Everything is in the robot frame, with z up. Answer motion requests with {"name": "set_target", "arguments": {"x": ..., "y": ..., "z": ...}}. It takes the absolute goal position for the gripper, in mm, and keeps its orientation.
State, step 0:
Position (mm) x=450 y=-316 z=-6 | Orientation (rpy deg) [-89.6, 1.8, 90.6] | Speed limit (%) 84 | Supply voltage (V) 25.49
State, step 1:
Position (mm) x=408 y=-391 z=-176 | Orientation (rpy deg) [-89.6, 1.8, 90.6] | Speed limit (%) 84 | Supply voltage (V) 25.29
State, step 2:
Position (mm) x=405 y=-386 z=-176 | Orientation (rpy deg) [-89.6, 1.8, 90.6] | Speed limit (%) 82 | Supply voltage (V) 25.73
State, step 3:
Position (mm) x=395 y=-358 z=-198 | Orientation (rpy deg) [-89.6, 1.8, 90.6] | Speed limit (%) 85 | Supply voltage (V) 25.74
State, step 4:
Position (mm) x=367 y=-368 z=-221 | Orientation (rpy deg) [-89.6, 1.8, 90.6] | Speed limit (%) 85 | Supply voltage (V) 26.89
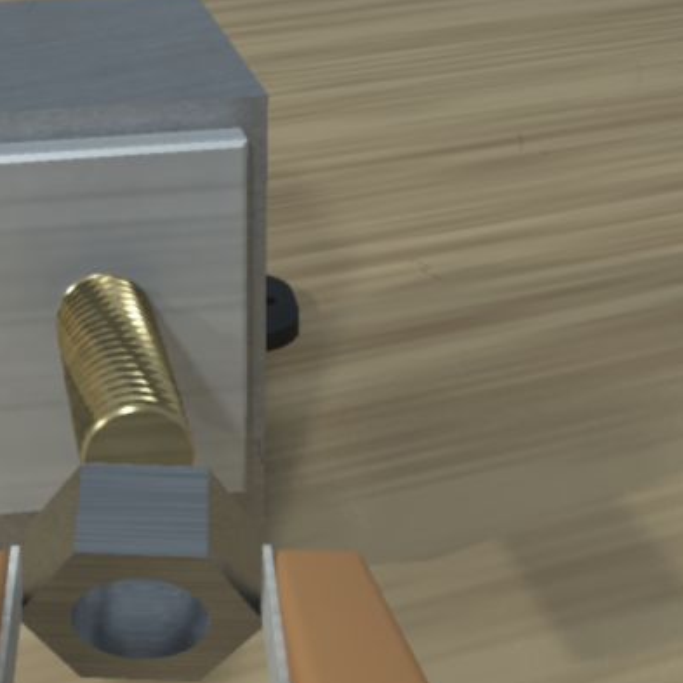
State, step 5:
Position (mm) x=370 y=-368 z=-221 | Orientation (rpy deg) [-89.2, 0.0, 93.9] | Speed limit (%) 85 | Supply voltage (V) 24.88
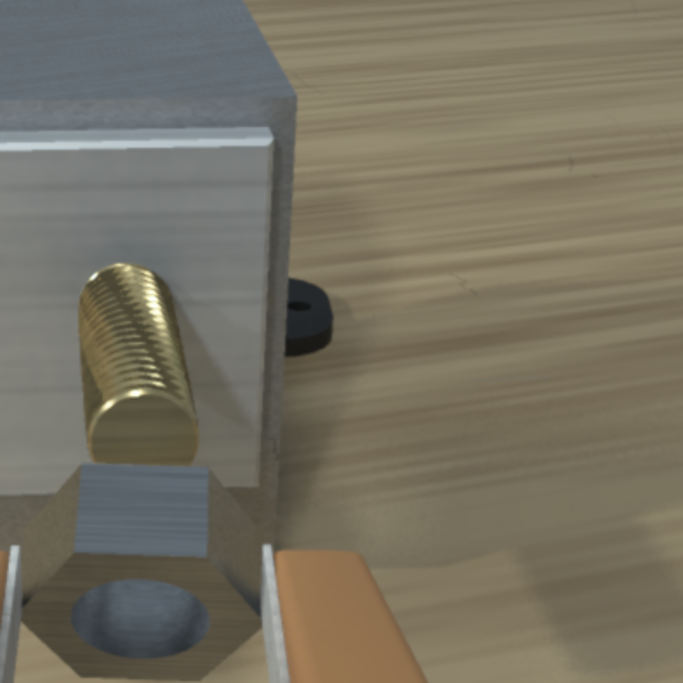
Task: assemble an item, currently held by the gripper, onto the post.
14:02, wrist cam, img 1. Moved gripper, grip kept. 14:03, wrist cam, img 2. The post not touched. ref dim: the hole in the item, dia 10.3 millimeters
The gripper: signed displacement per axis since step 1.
x=-38 y=23 z=-45

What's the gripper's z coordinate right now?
-221
